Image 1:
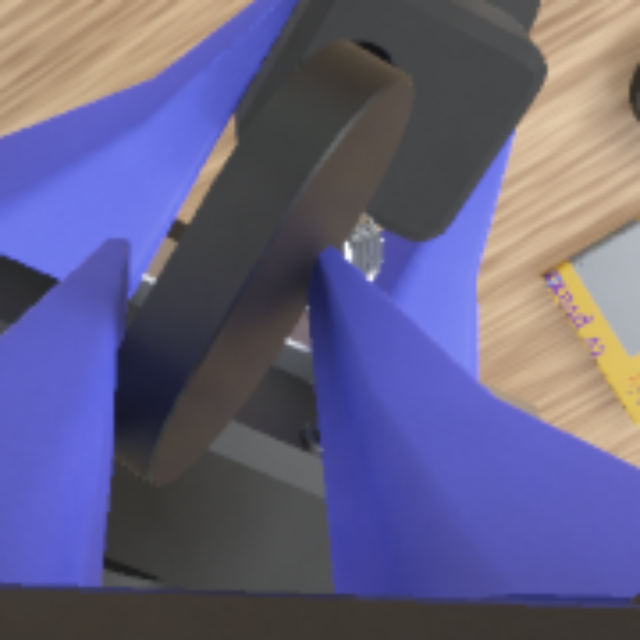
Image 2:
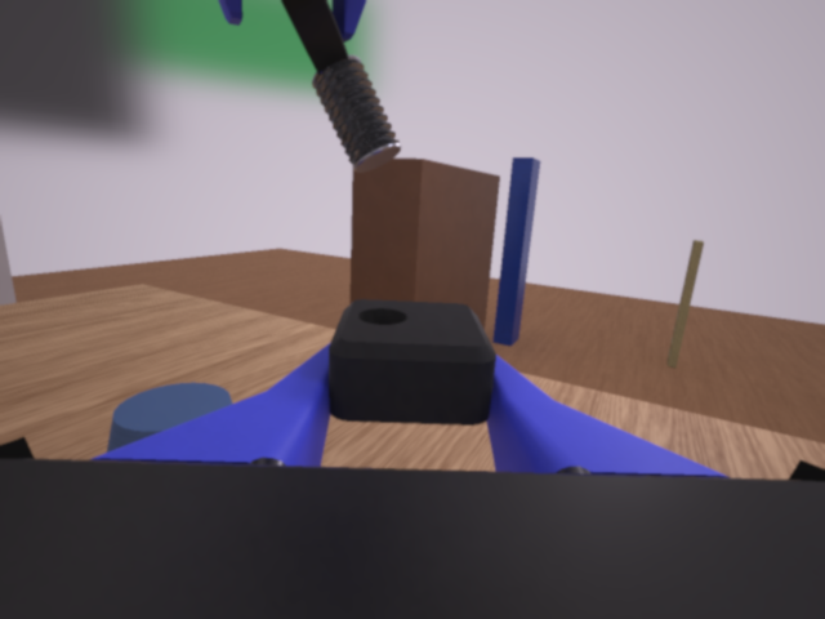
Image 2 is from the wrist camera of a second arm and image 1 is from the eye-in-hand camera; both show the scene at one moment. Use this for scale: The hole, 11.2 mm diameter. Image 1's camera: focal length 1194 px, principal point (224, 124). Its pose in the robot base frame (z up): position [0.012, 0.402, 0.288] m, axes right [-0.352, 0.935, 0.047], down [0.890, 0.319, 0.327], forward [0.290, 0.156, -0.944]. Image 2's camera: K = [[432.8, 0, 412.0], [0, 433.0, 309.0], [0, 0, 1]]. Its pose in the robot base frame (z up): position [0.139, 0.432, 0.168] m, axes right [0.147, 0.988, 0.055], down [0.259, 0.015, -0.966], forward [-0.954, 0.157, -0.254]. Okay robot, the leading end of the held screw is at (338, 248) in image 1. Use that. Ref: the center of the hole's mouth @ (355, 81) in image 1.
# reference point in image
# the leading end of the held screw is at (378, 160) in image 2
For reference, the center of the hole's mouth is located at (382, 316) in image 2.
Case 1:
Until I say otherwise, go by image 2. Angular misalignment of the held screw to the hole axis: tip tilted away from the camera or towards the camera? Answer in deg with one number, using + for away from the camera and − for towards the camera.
-15

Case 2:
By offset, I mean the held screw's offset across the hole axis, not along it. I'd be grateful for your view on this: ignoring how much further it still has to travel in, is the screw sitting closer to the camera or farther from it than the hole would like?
closer

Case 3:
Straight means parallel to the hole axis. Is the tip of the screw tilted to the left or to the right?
The tip is tilted to the right.

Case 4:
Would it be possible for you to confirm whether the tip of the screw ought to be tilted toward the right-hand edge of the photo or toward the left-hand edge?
It ought to be tilted toward the left-hand edge.

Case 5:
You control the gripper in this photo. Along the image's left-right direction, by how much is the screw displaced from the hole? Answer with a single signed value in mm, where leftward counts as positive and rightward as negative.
+2 mm

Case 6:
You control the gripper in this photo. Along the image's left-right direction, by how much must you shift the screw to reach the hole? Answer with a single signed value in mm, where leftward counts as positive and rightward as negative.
-2 mm
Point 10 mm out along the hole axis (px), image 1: (364, 109)
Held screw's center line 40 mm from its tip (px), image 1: (220, 273)
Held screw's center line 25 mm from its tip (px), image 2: (315, 28)
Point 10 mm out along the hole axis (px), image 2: (384, 272)
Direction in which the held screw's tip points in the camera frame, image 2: [0.43, 0.90, 0.09]
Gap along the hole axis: 33 mm
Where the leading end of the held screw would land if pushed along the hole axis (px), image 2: (374, 329)
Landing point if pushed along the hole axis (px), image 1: (313, 131)

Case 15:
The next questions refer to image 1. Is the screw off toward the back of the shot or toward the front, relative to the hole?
Toward the back

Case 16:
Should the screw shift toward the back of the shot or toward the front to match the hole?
Toward the front

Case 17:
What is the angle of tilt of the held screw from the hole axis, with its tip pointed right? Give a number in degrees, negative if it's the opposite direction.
+11

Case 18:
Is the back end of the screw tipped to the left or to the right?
left
